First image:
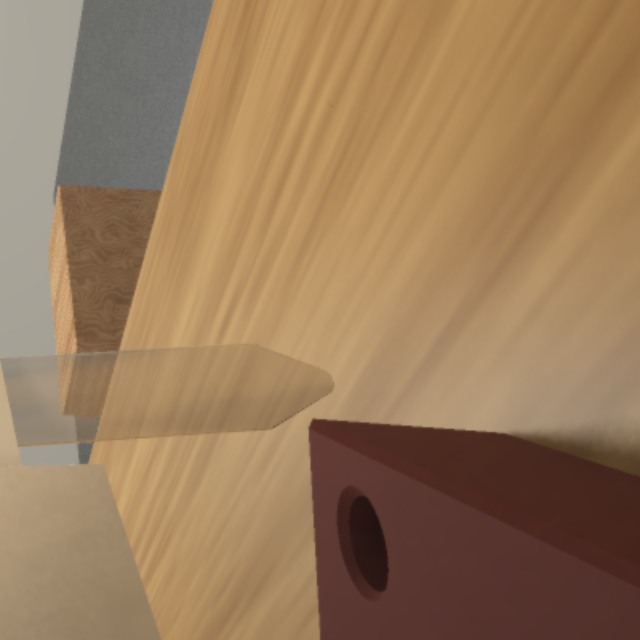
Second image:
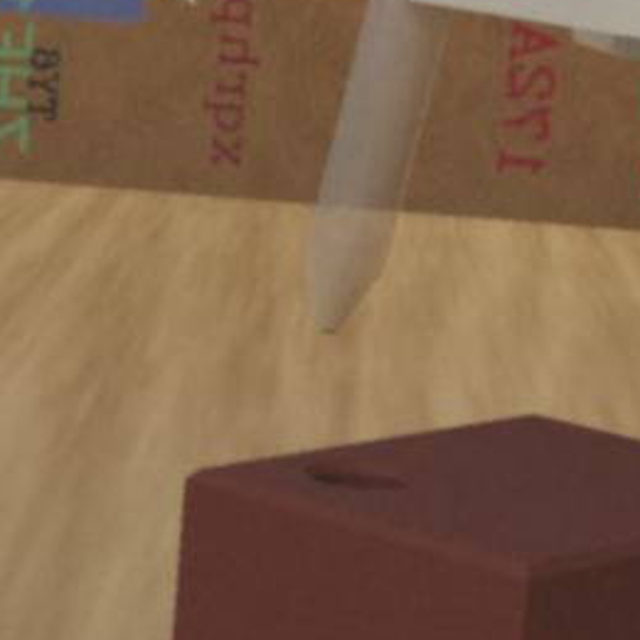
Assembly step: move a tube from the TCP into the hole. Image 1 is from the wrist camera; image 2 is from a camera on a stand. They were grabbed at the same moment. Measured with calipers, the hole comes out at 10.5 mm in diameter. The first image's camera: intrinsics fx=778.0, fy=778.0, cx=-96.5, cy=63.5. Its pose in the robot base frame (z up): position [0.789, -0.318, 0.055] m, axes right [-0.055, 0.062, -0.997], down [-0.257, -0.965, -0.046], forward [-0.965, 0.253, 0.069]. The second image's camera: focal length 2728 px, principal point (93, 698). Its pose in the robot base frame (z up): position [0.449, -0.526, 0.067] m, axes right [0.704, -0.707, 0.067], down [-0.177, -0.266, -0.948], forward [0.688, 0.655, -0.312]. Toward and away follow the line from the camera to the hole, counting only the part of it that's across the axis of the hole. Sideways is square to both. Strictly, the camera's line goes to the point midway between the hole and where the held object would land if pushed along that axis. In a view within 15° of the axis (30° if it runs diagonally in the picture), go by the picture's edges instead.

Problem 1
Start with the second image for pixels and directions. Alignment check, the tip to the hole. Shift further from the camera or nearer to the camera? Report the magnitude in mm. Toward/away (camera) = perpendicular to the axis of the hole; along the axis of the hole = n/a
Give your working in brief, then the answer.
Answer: The second image: tip at (326, 331), hole at (361, 474)
The first image: tip at (328, 381), hole at (361, 541)
Let g be the gap along the axis, d the offset away from the second image's camera, and s the offset to the right in the second image
s ≈ -5.4 mm
In the second image it looks 16.1 mm out along the axis: 0.97 g + 0.23 d = 16.1
In the first image it looks 0.4 mm out along the axis: 0.91 g - 0.38 d - 0.17 s = 0.4
Solving: g = 10.4 mm, d = 26.2 mm
=> nearer, 26.2 mm
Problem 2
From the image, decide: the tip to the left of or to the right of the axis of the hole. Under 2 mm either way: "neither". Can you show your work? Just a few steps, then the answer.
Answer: Tip at (326, 331), hole at (361, 474)
Gap along the axis ≈ 10.4 mm
Pushed straight in, it lands at (318, 419)
Its miss has a component of 48.4 px to the left
Scale that way ≈ 8.98 px/mm
Offset = 48.4 / 8.98 = 5.4 mm
=> left
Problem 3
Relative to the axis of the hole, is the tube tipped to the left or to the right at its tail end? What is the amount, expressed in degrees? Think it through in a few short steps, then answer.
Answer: Tip at (326, 331)
30 mm back along its center line: (393, 73)
If it were straight, that would be at (351, 66)
The difference has a component of 41.9 px to the right
At about 8.97 px/mm, that's 41.9 / 8.97 = 4.7 mm
Its tail end leans asin(4.7 / 30) = 9° that way, so its tip points to the left
=> right, 9 degrees
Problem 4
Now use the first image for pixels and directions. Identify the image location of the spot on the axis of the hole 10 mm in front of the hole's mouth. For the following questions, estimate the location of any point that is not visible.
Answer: (280, 534)
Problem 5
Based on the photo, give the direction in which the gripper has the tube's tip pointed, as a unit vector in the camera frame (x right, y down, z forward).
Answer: [1.00, -0.03, 0.07]
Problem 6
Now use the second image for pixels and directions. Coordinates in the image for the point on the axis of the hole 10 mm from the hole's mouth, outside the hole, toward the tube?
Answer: (370, 383)
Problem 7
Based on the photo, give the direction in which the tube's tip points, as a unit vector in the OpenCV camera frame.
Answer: [-0.22, 0.93, 0.31]
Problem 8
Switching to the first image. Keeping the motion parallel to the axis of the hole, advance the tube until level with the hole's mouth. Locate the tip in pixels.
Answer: (422, 388)
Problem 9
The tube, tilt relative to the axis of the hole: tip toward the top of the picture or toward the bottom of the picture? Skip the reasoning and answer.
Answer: up
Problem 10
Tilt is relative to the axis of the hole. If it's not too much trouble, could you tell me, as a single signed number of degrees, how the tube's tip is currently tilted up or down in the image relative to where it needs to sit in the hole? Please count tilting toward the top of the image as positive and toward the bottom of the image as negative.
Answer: +7°
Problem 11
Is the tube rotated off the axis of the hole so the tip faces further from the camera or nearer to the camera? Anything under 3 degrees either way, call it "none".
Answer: further
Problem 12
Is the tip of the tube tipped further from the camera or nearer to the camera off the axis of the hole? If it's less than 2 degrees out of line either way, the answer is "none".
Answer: further
